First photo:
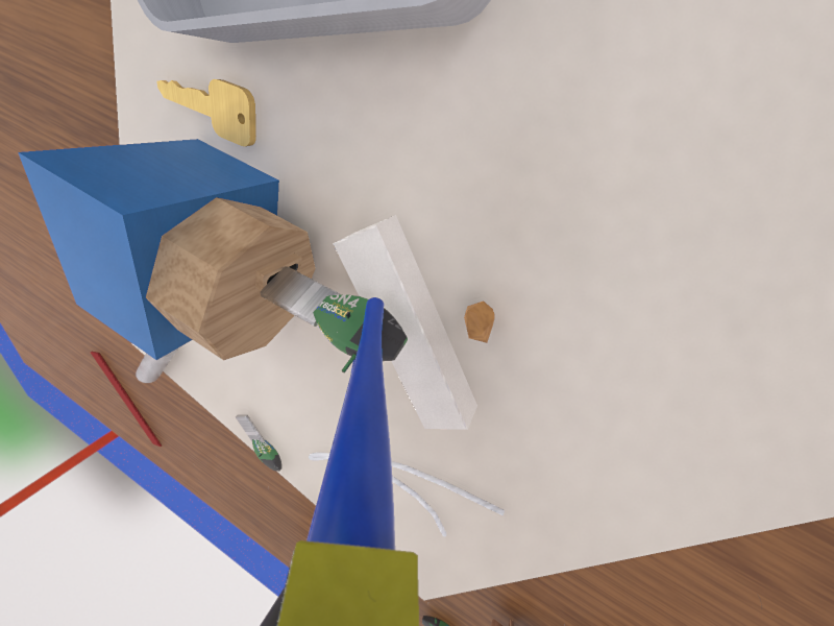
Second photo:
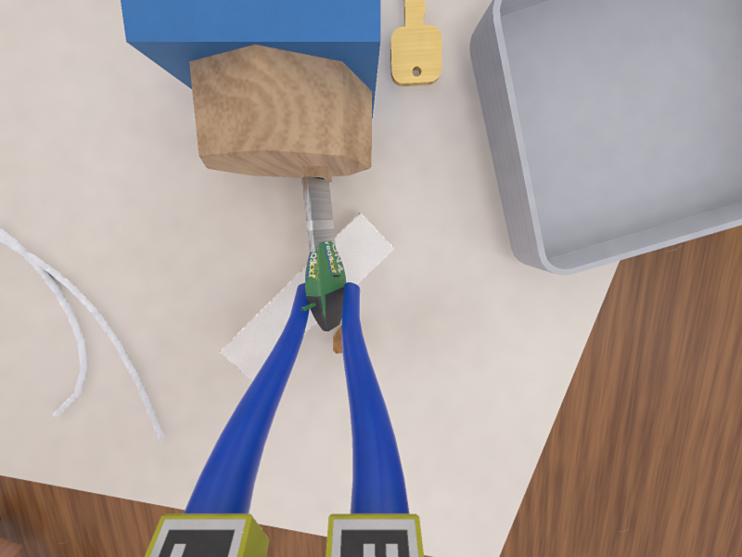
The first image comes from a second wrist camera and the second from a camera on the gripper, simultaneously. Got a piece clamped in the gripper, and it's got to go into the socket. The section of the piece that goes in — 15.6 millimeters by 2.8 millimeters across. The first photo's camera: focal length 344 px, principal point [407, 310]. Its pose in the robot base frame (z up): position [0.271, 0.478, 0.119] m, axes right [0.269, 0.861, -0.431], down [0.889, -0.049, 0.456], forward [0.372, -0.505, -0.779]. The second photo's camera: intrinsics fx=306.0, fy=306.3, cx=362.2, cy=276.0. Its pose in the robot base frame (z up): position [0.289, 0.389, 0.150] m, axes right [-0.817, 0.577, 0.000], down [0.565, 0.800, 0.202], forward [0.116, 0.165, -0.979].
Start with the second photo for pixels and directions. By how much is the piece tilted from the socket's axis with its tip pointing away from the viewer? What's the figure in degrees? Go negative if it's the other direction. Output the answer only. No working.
3.2

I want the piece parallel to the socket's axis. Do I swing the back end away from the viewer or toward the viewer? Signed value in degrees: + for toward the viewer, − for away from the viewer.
-3.2

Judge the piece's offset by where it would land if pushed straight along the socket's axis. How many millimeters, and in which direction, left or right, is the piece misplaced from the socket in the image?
1.2 mm, left

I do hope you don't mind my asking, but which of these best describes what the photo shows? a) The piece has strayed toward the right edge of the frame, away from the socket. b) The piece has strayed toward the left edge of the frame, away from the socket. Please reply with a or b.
b

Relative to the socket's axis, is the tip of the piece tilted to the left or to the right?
left

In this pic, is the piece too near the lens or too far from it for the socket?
Too near

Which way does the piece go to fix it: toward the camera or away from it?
Away from the camera, 5.2 mm.

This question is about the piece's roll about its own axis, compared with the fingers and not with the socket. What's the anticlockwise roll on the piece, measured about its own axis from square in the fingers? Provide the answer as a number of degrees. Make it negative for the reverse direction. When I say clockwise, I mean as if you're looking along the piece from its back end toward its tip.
26.0

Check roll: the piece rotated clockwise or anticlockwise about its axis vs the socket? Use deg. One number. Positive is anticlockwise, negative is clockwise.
25.9

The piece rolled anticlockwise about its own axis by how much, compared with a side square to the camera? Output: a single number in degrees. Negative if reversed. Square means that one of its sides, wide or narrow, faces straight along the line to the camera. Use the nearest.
33.7

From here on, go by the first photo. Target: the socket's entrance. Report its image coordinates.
[283, 274]

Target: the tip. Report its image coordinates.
[273, 280]

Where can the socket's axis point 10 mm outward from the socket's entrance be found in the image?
[303, 285]

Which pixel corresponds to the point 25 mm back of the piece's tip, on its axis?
[325, 308]

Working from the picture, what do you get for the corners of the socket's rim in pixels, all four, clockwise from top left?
[268, 278], [297, 263], [297, 270], [267, 286]

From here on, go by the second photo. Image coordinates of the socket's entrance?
[319, 179]

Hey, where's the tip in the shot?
[316, 179]

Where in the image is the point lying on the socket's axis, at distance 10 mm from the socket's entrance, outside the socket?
[319, 206]

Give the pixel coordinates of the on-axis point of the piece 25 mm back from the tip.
[323, 247]

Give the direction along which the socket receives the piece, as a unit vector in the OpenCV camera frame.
[0.00, -0.98, -0.20]

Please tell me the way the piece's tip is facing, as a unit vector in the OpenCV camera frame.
[-0.08, -0.98, -0.16]

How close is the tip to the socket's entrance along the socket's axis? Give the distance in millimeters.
0.3 mm

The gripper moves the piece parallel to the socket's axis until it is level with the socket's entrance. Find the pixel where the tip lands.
[316, 178]

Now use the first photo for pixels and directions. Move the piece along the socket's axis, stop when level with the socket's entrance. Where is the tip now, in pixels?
[273, 280]
